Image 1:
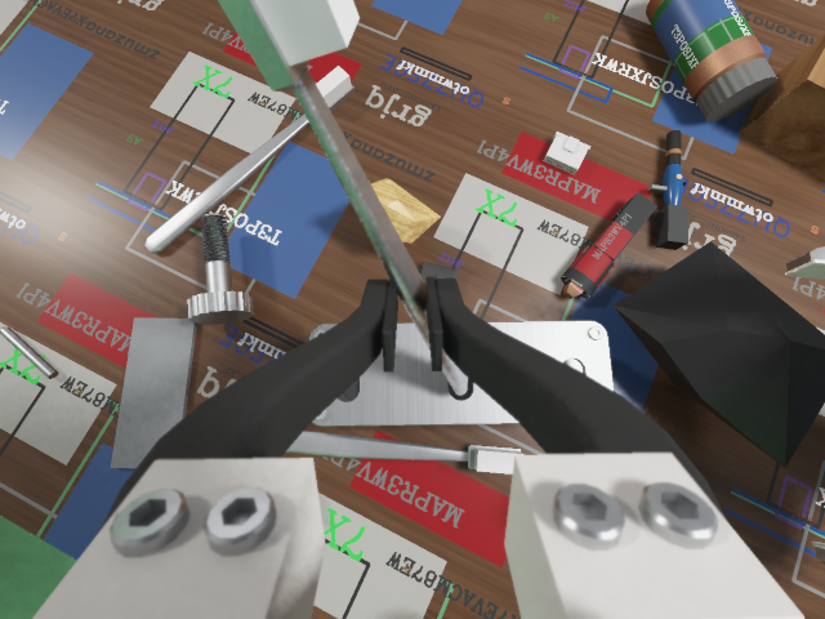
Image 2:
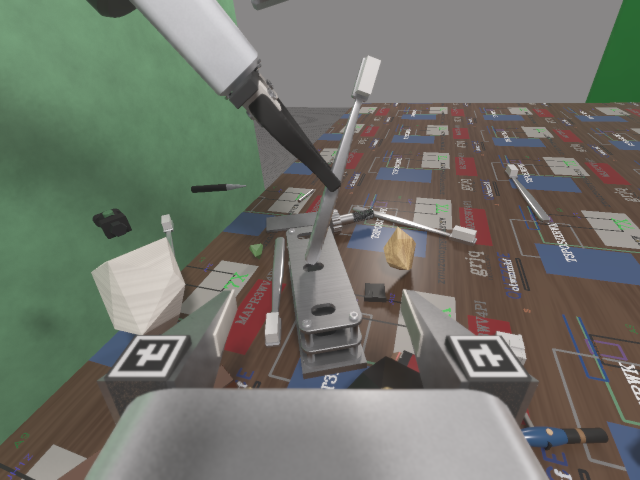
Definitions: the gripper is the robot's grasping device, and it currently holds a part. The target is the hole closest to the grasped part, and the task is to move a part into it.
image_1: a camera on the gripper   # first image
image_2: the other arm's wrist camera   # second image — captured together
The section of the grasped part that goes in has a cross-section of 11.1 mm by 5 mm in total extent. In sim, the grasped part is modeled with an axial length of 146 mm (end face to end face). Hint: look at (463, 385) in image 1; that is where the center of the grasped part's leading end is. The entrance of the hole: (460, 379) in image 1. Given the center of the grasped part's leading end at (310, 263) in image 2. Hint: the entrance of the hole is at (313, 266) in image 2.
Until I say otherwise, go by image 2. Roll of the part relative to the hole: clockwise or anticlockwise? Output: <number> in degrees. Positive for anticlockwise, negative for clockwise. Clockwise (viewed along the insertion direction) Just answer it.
-4

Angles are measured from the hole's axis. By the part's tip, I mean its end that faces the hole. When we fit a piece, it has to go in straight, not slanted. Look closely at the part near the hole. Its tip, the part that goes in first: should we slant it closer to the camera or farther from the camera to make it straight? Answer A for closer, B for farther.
B

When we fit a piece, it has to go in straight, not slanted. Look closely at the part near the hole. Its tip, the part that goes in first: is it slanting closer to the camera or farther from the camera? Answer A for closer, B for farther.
A

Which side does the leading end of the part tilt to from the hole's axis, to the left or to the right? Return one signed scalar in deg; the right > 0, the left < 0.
-21

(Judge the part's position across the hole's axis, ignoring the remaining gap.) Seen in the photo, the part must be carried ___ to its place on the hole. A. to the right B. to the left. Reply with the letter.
A

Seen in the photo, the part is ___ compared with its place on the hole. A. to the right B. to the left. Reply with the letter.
B

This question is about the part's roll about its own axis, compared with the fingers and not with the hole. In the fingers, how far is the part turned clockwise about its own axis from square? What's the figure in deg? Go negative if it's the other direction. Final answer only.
7

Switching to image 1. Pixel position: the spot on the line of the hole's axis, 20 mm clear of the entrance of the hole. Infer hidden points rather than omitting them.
(467, 378)

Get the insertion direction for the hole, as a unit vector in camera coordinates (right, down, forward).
[0.00, 0.20, 0.98]

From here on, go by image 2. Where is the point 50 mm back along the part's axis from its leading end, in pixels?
(329, 199)

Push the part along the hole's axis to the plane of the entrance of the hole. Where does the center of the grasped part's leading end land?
(310, 267)

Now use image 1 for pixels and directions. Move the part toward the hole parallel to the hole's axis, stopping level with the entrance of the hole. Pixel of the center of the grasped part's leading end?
(462, 385)

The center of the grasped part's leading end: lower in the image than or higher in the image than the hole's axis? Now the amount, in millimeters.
lower, 2.3 mm

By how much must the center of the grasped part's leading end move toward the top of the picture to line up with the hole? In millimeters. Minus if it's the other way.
2.3
